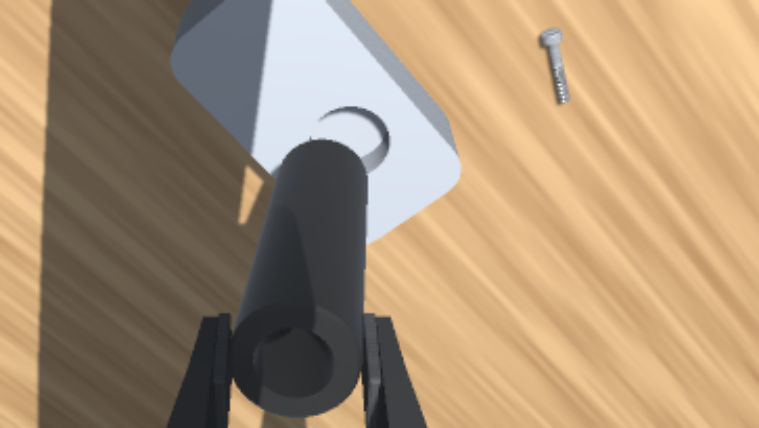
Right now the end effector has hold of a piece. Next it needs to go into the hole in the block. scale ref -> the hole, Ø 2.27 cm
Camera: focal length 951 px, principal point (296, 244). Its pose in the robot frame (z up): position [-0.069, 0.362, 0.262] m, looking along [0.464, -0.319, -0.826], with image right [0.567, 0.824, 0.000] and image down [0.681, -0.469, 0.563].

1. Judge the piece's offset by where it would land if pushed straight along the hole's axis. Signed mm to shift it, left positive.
-7.7 mm
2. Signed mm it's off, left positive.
7.7 mm
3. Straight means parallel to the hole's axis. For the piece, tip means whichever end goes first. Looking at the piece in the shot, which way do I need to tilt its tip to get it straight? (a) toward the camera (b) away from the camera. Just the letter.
a
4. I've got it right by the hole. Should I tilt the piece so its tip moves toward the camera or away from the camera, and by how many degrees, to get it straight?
Tip toward the camera, 10°
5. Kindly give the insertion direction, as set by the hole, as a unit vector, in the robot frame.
[0.00, 0.00, -1.00]
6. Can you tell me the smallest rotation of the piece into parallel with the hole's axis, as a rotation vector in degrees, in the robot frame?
[2, 11, 0]
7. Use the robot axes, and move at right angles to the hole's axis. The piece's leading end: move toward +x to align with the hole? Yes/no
yes
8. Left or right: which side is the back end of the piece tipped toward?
Left
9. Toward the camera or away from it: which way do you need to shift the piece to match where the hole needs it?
Away
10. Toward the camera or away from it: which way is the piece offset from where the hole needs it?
Toward
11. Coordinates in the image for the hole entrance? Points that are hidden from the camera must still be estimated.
(349, 143)
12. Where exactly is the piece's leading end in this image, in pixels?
(322, 182)
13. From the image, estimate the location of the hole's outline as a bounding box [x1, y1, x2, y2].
[309, 106, 389, 177]
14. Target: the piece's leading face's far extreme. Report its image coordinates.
(325, 224)
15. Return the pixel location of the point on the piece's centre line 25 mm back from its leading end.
(316, 223)
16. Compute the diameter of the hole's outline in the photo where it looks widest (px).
81
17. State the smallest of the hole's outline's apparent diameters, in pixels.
71
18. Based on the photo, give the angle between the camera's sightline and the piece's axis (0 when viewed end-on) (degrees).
21
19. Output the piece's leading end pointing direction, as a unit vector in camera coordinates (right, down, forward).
[0.08, -0.41, 0.91]
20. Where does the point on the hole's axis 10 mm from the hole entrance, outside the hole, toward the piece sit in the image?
(351, 160)
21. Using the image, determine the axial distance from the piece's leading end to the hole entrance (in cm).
3.92
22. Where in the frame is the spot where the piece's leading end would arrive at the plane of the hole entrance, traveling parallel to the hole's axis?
(319, 109)
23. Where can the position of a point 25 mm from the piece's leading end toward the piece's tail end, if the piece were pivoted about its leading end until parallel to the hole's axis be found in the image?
(324, 240)
